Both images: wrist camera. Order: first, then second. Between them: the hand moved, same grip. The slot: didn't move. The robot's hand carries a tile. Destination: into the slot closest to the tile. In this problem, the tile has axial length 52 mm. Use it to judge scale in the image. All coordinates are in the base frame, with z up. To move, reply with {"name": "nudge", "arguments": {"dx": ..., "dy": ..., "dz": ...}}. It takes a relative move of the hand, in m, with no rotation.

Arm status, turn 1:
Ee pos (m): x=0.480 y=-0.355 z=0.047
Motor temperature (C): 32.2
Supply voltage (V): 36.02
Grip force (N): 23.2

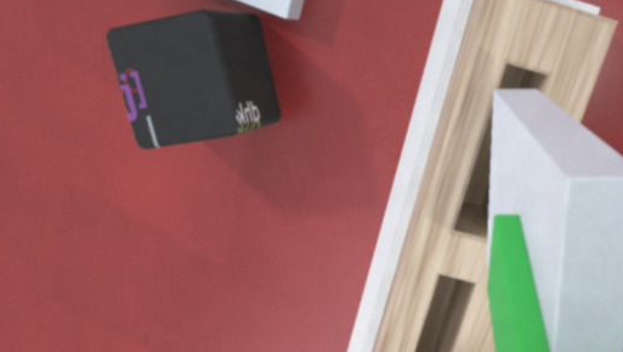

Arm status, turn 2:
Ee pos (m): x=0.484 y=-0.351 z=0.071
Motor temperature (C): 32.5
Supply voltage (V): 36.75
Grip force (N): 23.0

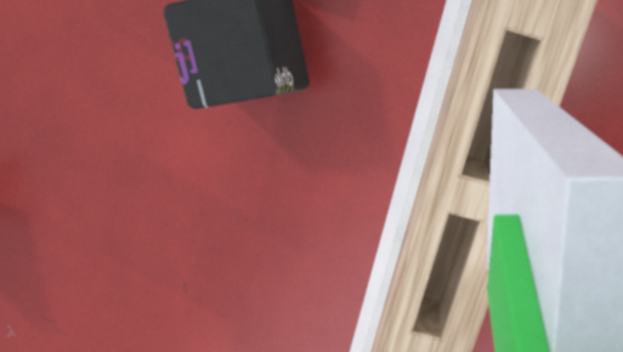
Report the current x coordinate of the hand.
0.484
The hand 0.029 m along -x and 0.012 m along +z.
{"name": "nudge", "arguments": {"dx": -0.029, "dy": 0.000, "dz": 0.012}}
